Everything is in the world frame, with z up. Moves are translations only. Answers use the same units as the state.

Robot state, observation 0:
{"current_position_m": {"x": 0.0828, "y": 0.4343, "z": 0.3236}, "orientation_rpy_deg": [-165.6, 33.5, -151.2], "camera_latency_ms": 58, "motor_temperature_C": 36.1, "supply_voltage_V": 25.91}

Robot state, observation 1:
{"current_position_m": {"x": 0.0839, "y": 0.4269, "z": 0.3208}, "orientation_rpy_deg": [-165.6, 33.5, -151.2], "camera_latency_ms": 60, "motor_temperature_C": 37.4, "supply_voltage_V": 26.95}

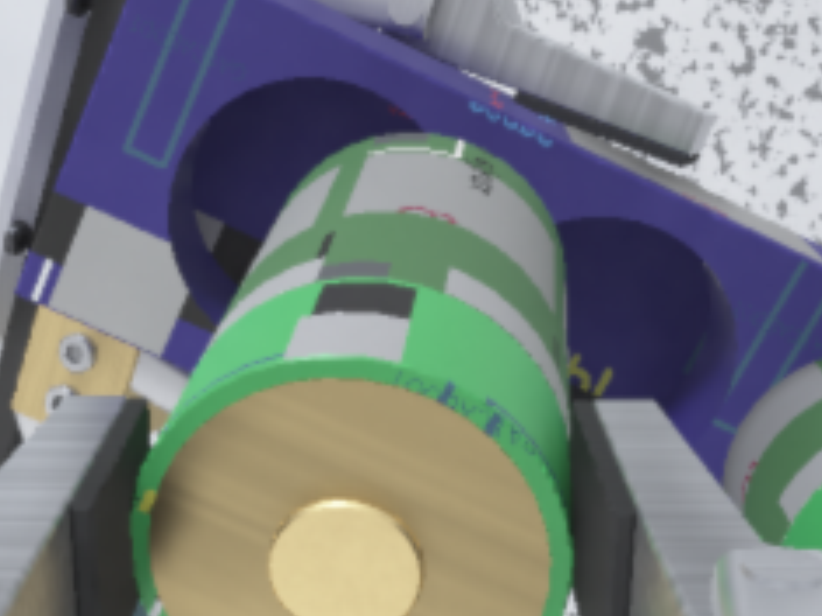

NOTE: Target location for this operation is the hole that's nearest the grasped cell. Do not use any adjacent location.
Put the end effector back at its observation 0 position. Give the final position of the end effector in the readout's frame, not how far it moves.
{"x": 0.0828, "y": 0.4343, "z": 0.3236}
